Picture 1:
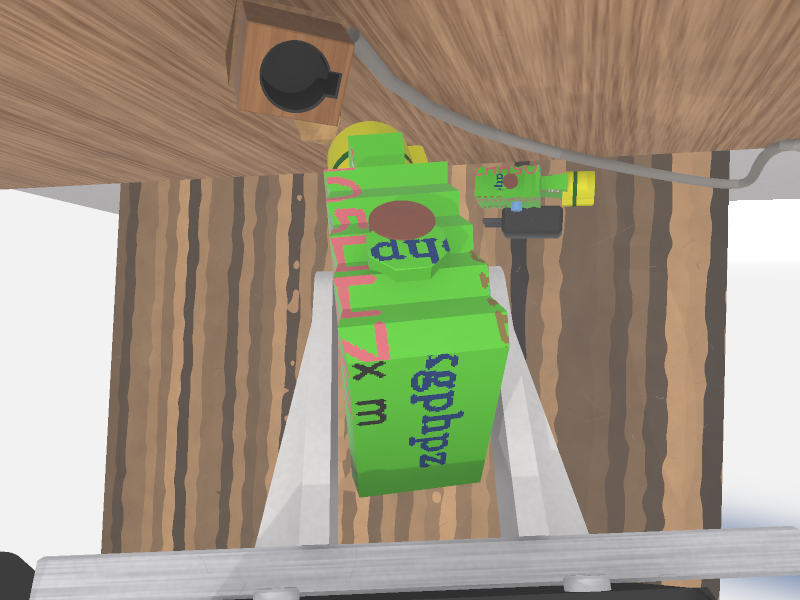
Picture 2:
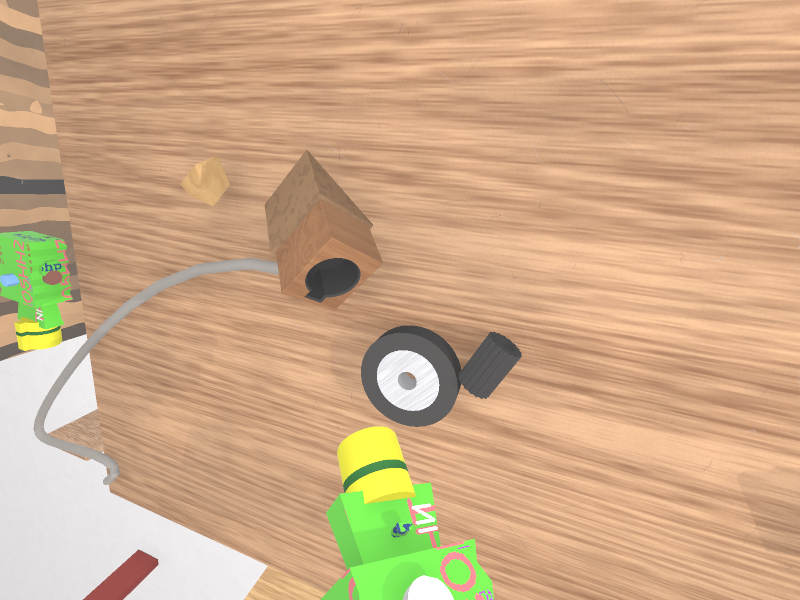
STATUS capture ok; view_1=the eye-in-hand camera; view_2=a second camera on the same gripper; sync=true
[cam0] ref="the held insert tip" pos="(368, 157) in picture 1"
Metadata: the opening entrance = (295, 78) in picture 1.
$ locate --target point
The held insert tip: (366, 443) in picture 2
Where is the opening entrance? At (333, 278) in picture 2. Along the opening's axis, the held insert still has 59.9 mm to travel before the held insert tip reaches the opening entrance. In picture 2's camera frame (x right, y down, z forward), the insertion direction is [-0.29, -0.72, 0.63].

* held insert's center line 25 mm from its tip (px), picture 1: (382, 225)
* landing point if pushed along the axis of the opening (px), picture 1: (323, 68)
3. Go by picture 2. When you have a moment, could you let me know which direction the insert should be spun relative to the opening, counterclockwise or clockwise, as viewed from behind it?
Clockwise
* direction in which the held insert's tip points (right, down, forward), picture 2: [-0.30, -0.63, 0.72]
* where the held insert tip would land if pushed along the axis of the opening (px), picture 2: (330, 294)
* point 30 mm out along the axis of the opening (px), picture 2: (350, 342)
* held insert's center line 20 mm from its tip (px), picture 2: (385, 515)
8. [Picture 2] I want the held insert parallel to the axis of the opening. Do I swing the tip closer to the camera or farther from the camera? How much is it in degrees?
8° closer
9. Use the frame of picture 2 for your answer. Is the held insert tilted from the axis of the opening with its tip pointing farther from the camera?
yes
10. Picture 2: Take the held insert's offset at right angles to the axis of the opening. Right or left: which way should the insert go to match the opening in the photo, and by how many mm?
Right, 2.7 mm
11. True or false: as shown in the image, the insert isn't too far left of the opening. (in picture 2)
False
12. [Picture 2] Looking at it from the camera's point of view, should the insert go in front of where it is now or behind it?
front
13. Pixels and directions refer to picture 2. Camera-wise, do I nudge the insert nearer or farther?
nearer
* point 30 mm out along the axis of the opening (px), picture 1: (310, 117)
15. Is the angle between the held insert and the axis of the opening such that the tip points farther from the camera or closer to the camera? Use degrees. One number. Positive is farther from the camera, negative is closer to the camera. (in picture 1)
-1
